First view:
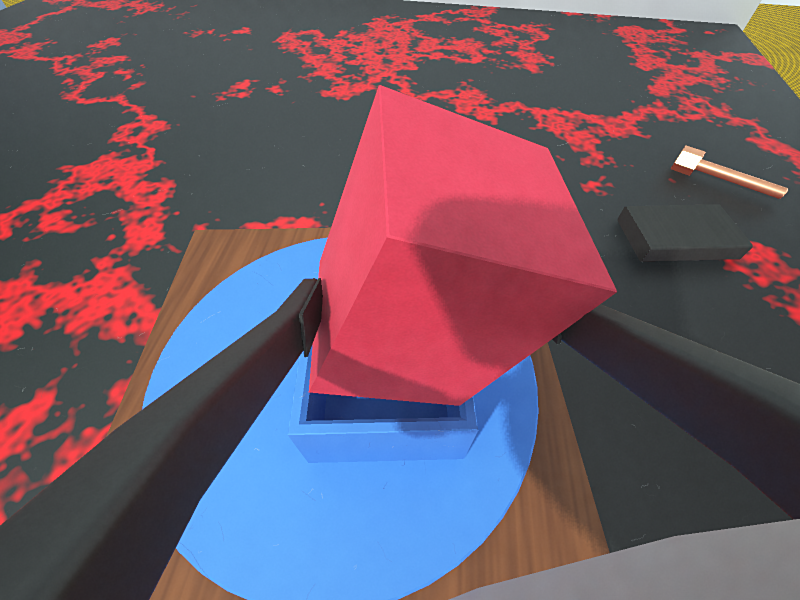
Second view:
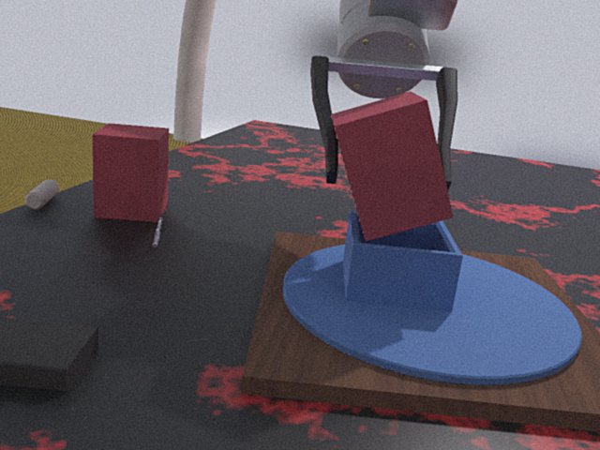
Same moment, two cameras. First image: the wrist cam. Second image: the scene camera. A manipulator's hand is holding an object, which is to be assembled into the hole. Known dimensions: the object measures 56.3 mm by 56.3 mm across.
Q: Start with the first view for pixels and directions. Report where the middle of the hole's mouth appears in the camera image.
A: (383, 348)

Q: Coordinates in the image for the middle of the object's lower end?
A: (386, 331)

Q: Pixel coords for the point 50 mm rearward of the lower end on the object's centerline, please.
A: (443, 247)

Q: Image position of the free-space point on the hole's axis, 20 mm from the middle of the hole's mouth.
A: (381, 322)

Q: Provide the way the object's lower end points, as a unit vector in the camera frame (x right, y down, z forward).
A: [-0.37, 0.56, 0.75]

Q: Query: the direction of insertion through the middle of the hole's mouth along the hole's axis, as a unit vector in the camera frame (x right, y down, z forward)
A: [0.00, 0.60, 0.80]

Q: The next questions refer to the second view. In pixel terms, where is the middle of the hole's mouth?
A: (401, 231)

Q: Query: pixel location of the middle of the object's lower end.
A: (402, 216)

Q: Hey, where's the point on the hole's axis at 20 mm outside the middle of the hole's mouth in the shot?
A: (406, 203)

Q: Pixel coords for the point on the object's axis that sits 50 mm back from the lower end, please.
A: (384, 145)

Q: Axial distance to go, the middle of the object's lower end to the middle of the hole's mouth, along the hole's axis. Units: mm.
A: 11.0 mm

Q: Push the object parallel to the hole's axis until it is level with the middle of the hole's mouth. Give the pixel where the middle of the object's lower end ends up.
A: (399, 232)

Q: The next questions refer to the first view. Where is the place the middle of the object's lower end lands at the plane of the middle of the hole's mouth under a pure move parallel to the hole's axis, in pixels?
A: (386, 345)

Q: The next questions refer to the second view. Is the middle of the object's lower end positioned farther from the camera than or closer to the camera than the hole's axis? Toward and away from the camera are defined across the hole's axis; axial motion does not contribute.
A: Closer

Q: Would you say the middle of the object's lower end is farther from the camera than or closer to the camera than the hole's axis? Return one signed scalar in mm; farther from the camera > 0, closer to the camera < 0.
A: -1.9

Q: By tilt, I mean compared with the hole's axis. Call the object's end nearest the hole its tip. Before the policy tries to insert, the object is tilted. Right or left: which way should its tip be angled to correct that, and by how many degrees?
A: Left, 21.4 degrees

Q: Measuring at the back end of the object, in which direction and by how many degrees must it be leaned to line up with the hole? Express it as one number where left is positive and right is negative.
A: -21.4°

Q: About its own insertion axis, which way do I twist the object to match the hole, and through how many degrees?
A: Clockwise, through 2.2 degrees.

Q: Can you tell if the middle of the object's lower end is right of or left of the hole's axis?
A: Left

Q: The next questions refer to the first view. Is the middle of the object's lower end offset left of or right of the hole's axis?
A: Right

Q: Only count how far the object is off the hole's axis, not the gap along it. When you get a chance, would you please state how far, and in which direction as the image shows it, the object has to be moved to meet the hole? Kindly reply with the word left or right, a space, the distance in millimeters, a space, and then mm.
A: left 1.5 mm

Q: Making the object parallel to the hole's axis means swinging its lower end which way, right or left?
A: Right

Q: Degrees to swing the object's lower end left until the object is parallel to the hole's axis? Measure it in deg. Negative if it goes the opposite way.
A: -21.5
